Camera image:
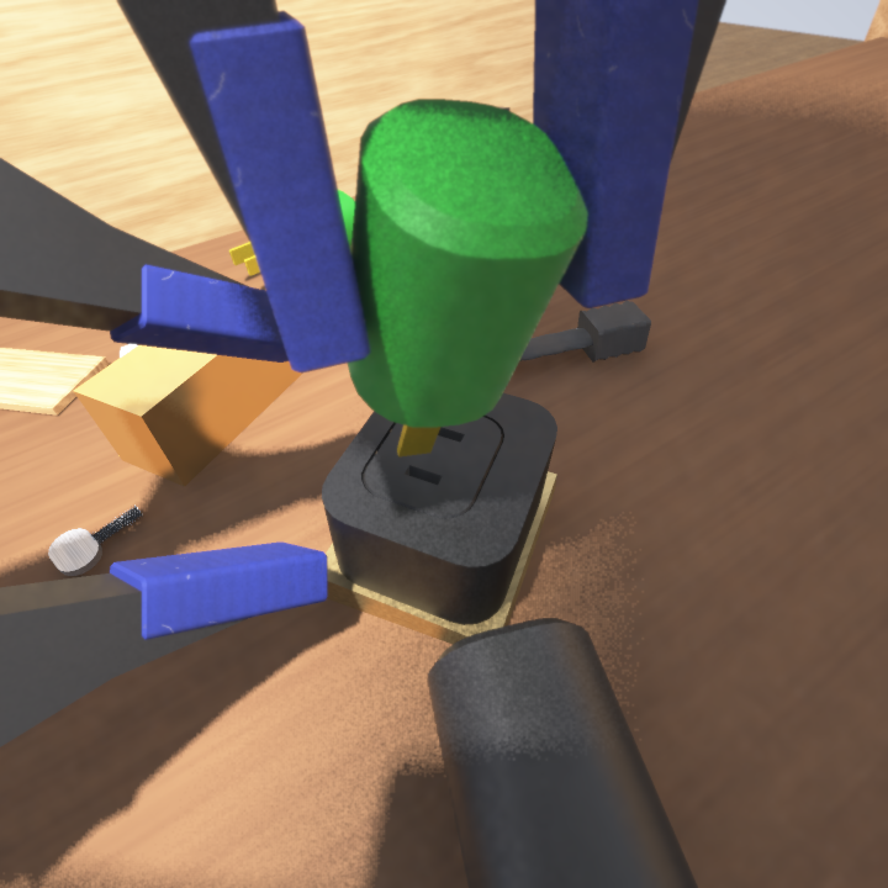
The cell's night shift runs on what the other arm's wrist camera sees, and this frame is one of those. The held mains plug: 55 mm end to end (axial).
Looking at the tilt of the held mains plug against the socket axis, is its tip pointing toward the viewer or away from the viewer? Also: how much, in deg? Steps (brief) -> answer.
If it were straight, the held mains plug would be seen about 45° from end-on
It's seen about 34° from end-on
Its rear end leans 45 - 34 = 11° toward the viewer, so its tip points away from the viewer
=> Away, 11 degrees

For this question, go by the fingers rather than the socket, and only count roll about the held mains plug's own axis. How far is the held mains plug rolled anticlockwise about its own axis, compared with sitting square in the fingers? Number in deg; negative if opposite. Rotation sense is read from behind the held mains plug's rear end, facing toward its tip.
-2

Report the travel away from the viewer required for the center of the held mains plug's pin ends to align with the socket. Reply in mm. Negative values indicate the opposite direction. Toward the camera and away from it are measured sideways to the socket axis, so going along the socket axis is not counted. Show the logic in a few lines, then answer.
Tip at (406, 424), socket at (435, 453)
Gap along the axis ≈ 10.3 mm
Pushed straight in, it lands at (407, 459)
Its miss has a component of 5.3 px toward the viewer
Scale that way ≈ 3.59 px/mm
Offset = 5.3 / 3.59 = 1.5 mm
=> 1.5

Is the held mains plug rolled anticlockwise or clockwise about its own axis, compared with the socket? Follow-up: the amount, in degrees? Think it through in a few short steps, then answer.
Across its tip, its midline runs from (390, 426) to (421, 422)
Matched to the socket, that would run from (391, 417) to (420, 431)
So it's rolled about 38° anticlockwise
=> Anticlockwise, 38 degrees

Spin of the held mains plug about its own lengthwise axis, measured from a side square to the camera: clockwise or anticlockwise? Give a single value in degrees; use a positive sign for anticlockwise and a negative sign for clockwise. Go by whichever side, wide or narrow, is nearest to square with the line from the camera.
26

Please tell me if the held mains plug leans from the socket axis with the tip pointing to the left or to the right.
Left
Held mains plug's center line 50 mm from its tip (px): (470, 194)
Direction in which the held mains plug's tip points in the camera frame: [-0.21, 0.50, 0.84]
